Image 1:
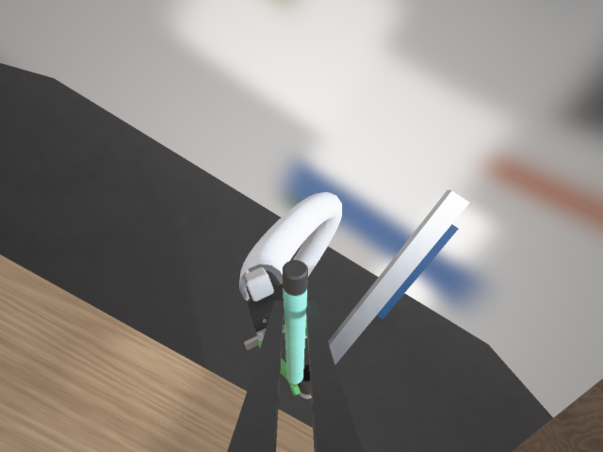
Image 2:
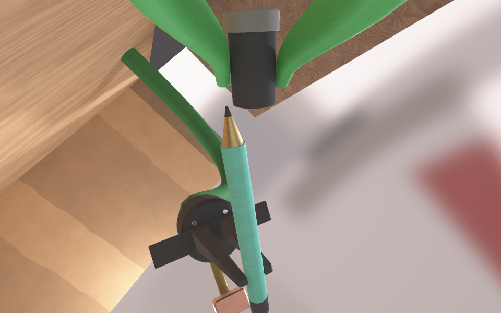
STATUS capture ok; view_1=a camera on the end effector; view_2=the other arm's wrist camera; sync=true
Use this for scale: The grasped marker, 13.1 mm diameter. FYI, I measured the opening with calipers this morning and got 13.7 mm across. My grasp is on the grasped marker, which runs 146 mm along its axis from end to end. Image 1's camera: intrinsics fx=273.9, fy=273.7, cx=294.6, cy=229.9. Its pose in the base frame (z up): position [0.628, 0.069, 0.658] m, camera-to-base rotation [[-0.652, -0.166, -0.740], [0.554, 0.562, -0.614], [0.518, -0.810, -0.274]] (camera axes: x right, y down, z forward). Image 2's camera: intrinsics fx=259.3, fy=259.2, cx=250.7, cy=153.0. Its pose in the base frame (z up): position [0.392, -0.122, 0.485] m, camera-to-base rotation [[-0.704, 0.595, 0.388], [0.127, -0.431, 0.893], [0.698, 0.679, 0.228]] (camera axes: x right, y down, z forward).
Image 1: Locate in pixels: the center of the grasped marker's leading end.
(295, 385)

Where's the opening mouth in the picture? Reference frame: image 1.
(306, 371)

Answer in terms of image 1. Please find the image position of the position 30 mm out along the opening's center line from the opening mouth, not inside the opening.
(305, 358)

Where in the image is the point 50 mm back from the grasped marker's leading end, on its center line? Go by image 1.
(295, 357)

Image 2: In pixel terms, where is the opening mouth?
(254, 102)

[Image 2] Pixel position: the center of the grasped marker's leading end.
(226, 106)

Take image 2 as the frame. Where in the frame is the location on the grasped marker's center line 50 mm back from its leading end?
(241, 193)

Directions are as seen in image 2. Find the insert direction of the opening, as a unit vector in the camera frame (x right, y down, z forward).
[-0.04, -0.90, -0.43]

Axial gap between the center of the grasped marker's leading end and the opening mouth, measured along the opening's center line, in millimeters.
2.8 mm

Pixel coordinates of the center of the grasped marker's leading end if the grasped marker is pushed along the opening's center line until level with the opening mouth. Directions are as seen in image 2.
(226, 100)

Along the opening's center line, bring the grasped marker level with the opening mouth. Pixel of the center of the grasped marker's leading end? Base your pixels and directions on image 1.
(295, 386)

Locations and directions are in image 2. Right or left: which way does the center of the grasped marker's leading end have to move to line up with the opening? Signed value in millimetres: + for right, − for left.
+13.3

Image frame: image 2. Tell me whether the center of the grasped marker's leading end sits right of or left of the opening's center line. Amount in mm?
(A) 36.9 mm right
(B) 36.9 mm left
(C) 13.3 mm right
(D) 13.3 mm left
D

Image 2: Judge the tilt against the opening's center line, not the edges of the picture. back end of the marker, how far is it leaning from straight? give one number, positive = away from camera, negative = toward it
-3°

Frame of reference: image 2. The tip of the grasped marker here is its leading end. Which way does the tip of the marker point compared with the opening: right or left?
Left

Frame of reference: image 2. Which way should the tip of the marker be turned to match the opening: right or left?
Right

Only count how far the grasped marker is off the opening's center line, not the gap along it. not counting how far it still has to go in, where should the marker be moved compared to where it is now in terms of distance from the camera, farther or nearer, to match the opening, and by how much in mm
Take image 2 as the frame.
nearer, 6.4 mm

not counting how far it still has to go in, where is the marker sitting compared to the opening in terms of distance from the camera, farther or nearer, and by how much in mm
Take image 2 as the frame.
farther, 6.4 mm
